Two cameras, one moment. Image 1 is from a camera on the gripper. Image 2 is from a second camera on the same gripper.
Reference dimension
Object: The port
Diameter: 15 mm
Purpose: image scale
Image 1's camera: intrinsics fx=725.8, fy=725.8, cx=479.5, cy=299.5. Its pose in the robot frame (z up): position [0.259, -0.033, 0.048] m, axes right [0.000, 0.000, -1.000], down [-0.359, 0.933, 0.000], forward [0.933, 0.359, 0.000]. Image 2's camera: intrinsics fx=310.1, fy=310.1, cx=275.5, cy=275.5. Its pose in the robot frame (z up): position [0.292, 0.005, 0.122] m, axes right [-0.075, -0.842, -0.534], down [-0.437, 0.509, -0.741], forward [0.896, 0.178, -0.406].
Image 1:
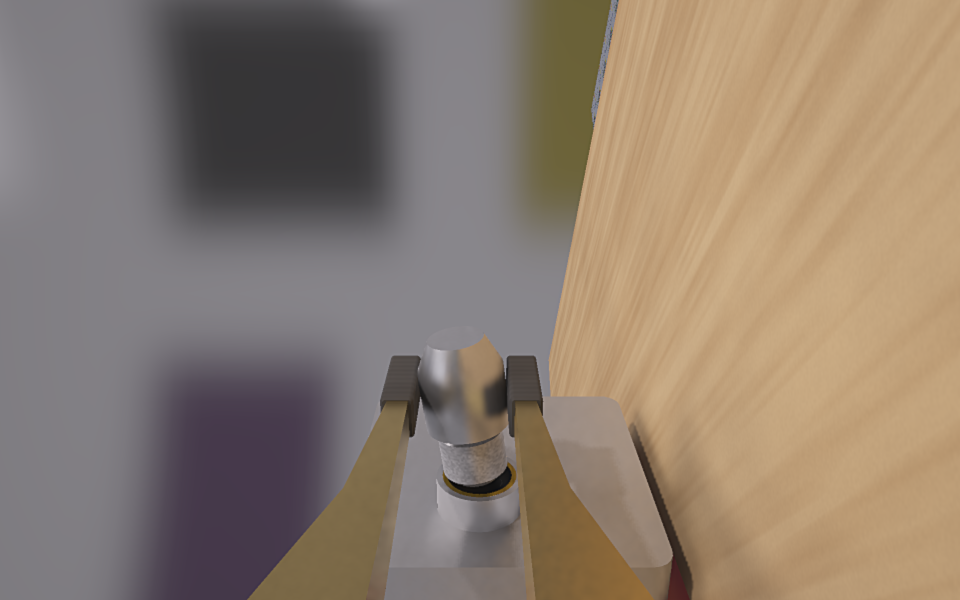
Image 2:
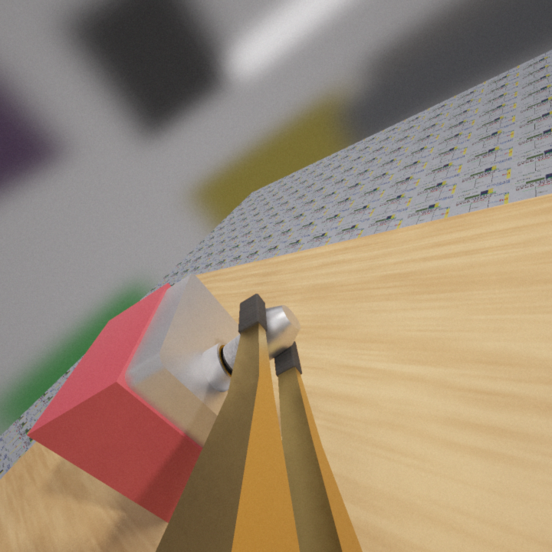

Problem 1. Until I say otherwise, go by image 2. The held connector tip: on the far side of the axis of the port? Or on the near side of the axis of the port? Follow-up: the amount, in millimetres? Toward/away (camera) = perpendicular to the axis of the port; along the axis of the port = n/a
0.9 mm to the near side

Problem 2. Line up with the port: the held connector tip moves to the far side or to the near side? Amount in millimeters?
0.9 mm to the far side

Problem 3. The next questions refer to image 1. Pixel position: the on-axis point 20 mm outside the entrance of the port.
(479, 398)

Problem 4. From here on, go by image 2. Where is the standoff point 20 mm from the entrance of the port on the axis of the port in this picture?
(268, 341)

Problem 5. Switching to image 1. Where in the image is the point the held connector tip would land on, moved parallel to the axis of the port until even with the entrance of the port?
(476, 476)

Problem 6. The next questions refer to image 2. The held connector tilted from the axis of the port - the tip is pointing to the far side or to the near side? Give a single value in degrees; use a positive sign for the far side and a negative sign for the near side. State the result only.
+4

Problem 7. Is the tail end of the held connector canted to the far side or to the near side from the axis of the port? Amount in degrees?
4° to the near side

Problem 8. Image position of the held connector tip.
(231, 361)

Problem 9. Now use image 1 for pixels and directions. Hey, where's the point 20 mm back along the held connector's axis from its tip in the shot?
(464, 397)

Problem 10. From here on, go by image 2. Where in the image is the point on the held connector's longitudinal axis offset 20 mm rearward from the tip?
(265, 336)

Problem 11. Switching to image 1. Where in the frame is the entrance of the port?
(479, 474)

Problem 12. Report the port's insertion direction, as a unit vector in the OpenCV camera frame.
[0.00, 0.93, 0.36]

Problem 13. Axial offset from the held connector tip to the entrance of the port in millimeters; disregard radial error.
0.8 mm

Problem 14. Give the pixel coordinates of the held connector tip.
(476, 473)

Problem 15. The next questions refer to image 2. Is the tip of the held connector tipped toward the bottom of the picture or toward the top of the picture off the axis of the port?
down

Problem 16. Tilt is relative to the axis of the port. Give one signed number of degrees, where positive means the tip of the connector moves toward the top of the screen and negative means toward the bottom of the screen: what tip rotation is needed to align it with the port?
6

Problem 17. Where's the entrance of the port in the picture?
(230, 362)

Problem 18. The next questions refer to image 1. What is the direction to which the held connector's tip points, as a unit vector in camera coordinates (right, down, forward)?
[0.13, 0.93, 0.35]

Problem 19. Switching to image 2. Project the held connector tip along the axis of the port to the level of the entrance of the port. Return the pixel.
(229, 362)
